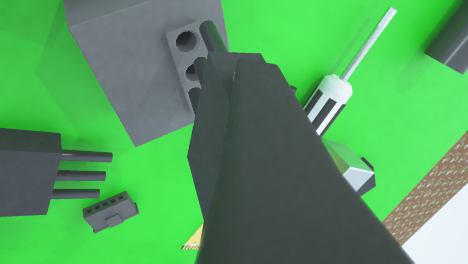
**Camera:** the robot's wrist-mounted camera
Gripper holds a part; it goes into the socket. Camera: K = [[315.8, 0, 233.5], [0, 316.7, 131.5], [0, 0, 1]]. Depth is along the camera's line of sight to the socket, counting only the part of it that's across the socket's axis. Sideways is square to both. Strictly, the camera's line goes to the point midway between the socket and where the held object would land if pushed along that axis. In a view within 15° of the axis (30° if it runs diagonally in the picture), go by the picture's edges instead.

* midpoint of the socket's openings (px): x=195, y=73
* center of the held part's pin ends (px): x=200, y=63
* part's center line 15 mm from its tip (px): x=212, y=94
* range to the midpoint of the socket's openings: 11.2 cm
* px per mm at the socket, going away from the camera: 2.4
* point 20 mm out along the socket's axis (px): x=217, y=106
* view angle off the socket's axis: 35.8°
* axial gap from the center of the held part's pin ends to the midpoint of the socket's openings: 7.6 mm
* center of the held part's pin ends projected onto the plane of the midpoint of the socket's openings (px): x=192, y=52

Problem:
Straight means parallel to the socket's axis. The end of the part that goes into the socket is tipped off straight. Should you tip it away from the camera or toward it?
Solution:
away

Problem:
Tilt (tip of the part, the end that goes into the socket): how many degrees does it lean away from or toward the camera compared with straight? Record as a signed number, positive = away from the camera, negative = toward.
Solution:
-2.7°

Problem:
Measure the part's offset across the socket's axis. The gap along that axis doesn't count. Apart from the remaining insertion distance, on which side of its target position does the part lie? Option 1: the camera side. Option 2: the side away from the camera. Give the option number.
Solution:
1

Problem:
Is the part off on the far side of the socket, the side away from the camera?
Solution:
No

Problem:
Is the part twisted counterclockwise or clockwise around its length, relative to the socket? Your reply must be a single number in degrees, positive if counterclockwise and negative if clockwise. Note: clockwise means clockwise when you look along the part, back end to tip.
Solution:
-20.5

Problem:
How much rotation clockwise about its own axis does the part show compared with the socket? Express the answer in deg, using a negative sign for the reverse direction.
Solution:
20.5

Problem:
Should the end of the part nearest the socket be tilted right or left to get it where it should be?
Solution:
left

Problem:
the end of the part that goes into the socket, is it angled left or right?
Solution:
right
